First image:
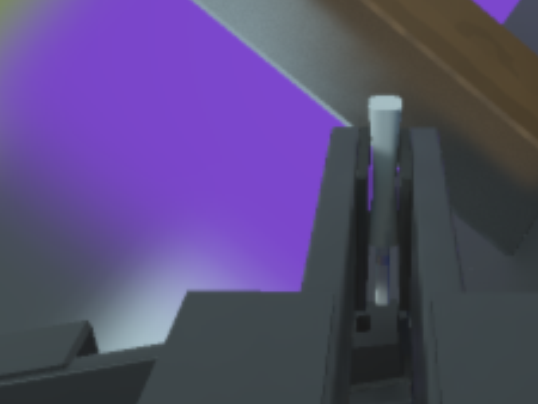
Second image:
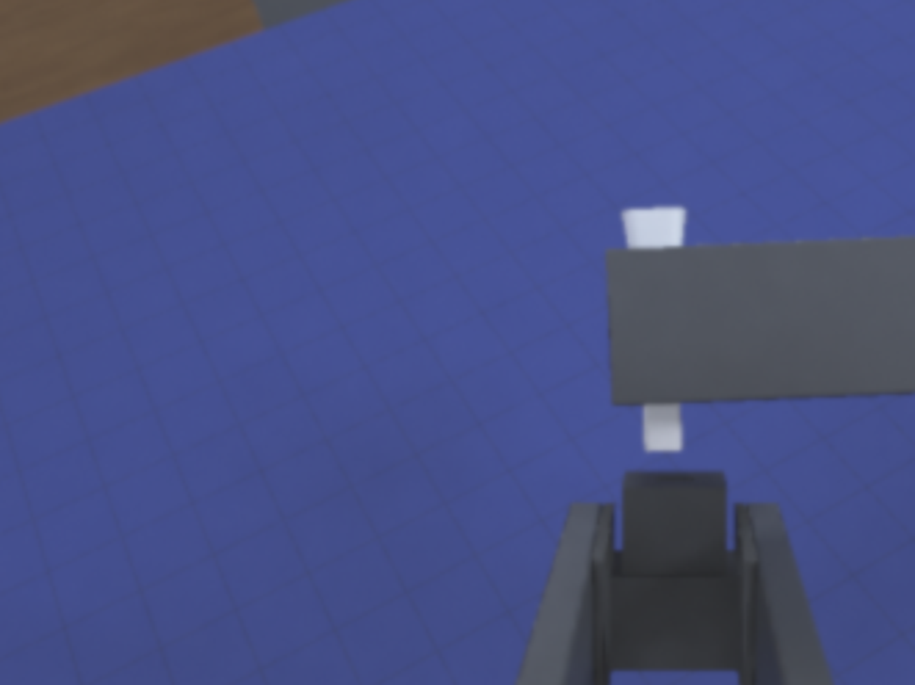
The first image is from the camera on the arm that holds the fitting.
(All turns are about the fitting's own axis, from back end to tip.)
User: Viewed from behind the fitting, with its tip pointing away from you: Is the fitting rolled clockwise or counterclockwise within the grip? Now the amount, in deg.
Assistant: 0 degrees
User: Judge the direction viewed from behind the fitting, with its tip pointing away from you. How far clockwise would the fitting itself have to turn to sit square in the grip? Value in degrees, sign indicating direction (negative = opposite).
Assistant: 0
